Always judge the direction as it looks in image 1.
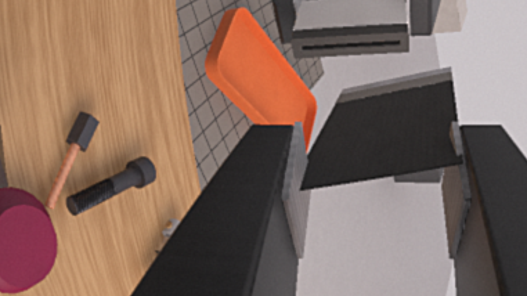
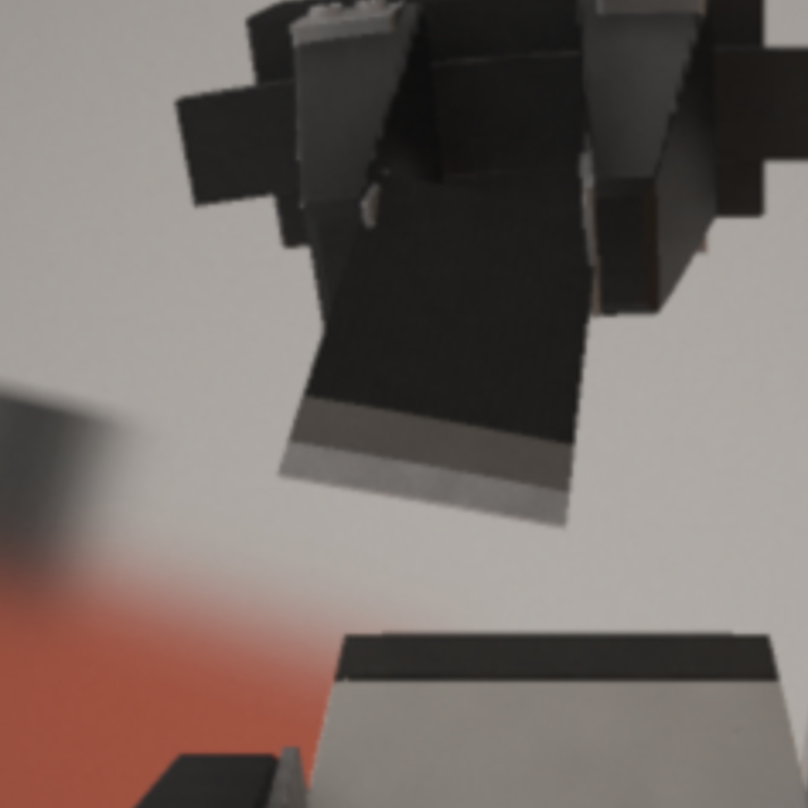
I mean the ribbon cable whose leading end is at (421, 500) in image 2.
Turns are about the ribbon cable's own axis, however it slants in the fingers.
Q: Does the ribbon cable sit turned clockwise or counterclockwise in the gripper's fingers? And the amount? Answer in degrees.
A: counterclockwise, 15°
